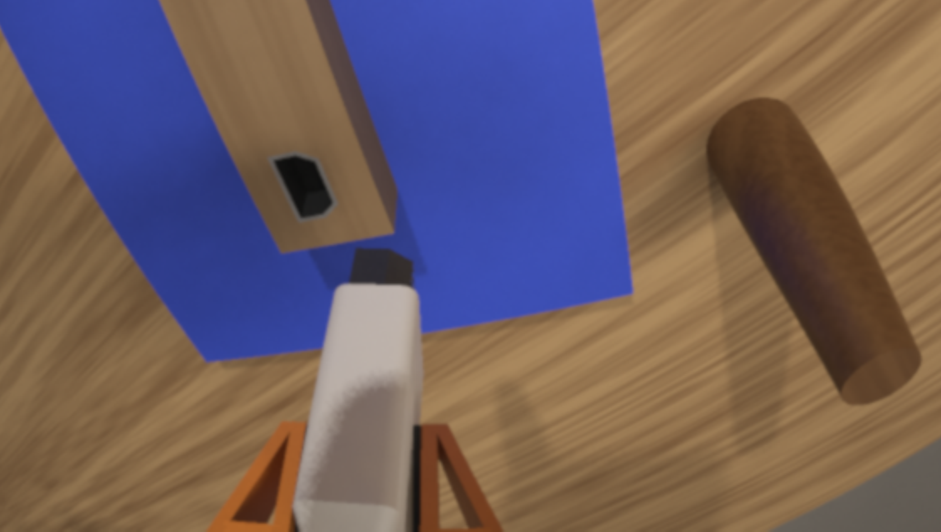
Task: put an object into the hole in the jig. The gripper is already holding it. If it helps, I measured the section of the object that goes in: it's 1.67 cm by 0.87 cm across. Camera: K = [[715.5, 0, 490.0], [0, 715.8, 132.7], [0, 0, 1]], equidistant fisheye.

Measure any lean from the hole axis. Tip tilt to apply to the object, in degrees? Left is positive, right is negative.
+3°

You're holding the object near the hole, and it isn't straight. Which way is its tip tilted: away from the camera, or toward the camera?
away

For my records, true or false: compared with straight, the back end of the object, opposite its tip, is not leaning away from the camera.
True

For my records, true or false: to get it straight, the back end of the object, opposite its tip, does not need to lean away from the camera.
False

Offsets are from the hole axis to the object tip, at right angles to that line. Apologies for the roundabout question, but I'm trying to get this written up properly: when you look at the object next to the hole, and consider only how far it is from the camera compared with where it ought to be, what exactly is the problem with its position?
It's too close to the camera

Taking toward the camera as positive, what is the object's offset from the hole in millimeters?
19 mm

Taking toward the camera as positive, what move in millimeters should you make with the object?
-19 mm

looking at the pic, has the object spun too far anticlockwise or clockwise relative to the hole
clockwise

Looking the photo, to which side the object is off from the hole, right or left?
Right

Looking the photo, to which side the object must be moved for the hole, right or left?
Left
